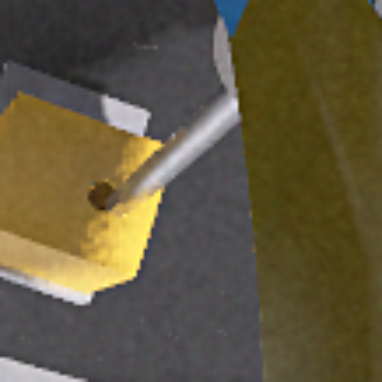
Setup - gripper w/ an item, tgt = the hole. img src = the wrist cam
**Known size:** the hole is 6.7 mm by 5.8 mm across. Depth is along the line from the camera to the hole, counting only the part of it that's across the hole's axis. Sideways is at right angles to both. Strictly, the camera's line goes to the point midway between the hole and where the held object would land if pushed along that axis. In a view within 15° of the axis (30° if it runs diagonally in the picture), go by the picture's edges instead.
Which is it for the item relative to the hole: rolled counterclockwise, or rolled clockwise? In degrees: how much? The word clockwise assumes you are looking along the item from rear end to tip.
Can't tell exactly from this view: somewhere between 18 degrees counterclockwise and 49 degrees counterclockwise. I'd look again from closer, or from another side.
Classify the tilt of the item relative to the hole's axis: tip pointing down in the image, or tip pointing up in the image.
down
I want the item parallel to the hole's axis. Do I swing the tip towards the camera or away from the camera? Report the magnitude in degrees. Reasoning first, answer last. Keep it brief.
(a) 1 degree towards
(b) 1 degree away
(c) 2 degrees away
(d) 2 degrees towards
If it were straight, the item would be seen about 22° from end-on
It's seen about 20° from end-on
Its rear end leans 22 - 20 = 2° towards the camera, so its tip points away from the camera
Answer: d
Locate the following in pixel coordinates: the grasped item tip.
(118, 204)
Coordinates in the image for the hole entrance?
(102, 194)
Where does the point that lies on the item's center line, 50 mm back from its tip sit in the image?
(195, 136)
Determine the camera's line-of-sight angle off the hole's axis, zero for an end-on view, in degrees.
21 degrees
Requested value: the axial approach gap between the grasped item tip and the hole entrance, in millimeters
2.8 mm
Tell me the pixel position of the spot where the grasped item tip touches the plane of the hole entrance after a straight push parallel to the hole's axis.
(114, 207)
